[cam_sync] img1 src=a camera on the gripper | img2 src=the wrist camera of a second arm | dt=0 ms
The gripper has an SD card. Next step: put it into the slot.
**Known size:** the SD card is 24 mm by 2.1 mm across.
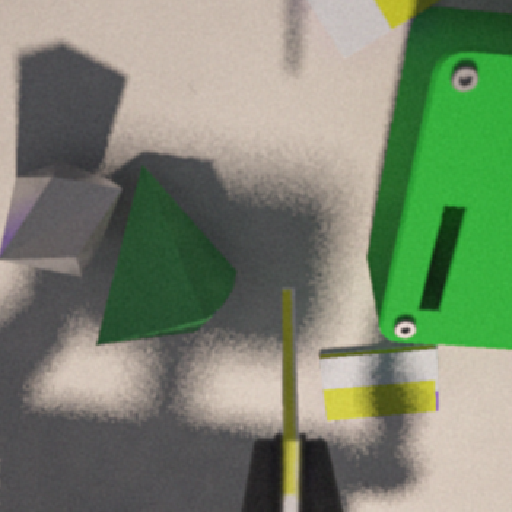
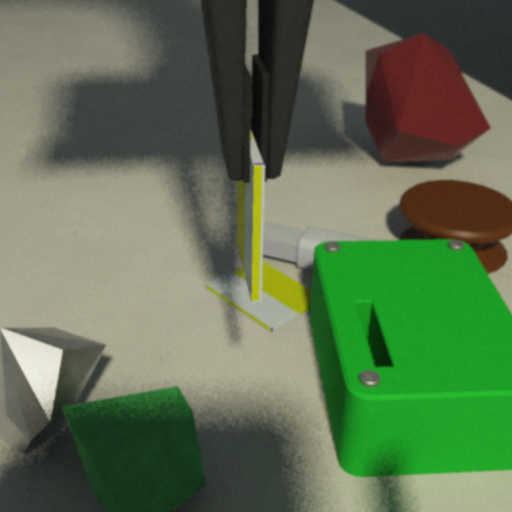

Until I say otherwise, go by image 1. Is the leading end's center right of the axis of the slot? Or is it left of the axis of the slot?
Left
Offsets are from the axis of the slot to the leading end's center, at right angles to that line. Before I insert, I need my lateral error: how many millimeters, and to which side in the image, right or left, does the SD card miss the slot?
31.9 mm, left
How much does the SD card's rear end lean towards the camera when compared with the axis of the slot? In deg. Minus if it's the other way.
0.0
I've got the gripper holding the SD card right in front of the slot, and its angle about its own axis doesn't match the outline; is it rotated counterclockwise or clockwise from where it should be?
It's rotated 5.4° counterclockwise from where it should be.
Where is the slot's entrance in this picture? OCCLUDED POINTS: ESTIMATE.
(441, 260)
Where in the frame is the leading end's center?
(287, 339)
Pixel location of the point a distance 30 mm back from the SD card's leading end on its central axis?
(290, 486)
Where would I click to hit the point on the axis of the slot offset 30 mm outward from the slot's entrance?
(478, 367)
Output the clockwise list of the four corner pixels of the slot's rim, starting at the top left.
(444, 206), (466, 207), (439, 310), (419, 308)
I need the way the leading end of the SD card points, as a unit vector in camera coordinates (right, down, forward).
[0.00, -0.48, 0.88]
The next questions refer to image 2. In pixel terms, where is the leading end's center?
(248, 273)
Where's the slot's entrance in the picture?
(373, 331)
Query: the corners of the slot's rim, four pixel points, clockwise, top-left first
(355, 301), (372, 301), (393, 365), (375, 366)
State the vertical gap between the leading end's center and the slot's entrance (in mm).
21.3 mm
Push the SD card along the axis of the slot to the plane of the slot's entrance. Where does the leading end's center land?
(247, 347)
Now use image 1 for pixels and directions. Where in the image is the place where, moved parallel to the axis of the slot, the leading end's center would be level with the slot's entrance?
(286, 267)
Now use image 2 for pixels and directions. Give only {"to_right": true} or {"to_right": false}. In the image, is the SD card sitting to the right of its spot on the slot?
{"to_right": false}
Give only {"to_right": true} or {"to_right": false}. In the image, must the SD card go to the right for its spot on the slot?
{"to_right": true}
